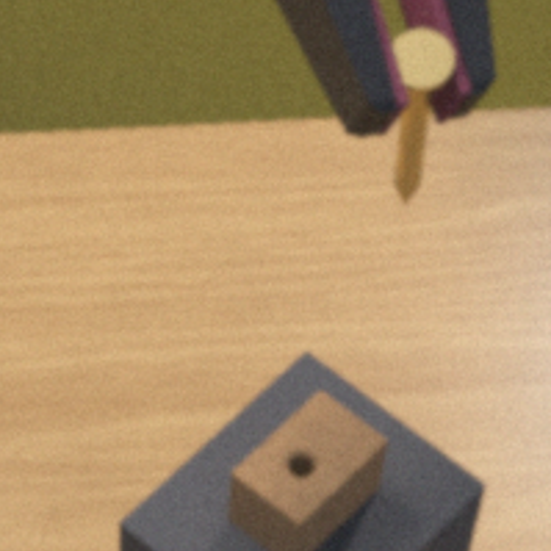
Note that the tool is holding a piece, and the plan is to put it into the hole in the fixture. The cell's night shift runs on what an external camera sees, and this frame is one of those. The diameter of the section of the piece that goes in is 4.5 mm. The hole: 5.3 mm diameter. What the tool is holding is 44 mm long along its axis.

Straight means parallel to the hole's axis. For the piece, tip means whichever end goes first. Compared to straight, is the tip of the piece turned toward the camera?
No

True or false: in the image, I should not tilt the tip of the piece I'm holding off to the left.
False

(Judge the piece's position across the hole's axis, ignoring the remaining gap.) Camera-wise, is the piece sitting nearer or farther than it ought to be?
farther

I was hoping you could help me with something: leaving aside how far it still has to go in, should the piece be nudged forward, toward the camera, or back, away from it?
forward

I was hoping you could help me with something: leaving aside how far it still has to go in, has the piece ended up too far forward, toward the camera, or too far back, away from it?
back

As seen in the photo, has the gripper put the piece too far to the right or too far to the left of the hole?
It has put it too far to the right.
